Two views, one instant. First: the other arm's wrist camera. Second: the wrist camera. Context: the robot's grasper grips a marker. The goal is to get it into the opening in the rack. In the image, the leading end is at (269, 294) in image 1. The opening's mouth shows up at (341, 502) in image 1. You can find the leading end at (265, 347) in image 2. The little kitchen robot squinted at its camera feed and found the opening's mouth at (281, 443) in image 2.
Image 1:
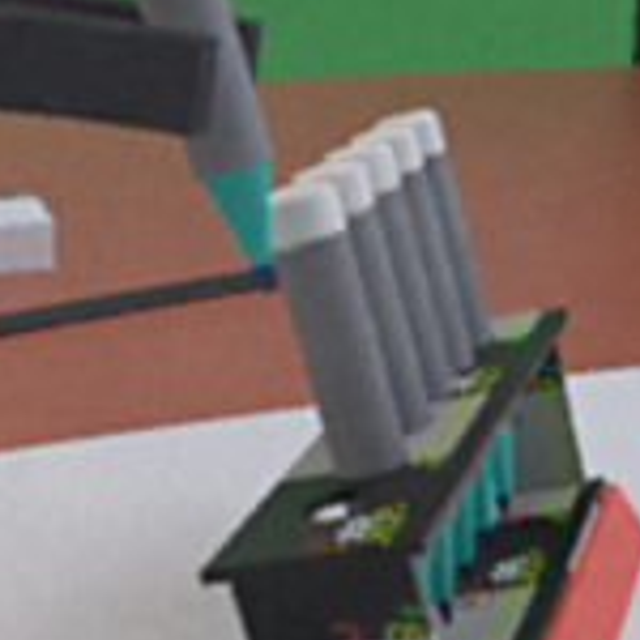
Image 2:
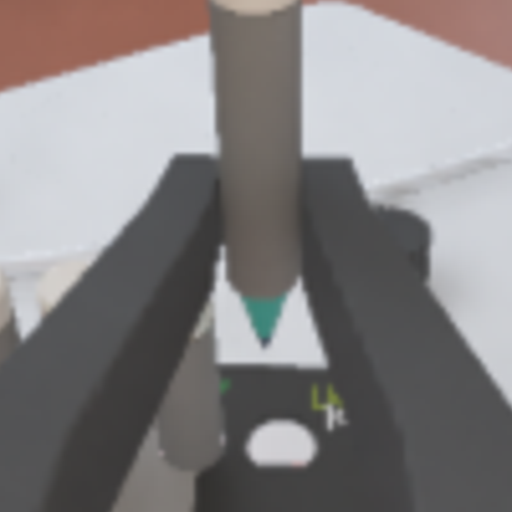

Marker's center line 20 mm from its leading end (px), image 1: (234, 172)
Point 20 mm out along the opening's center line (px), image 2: (280, 383)
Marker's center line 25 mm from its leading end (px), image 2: (262, 254)
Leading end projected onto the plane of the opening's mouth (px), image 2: (268, 455)
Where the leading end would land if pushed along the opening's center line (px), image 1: (329, 499)
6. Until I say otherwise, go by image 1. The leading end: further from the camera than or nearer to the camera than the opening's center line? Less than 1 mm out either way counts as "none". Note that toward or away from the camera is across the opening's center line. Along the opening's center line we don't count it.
Further
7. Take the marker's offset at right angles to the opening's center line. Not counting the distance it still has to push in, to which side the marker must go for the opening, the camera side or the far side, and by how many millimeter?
To the camera side, 3.4 mm.
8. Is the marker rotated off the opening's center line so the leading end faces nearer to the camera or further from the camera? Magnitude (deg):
0 degrees
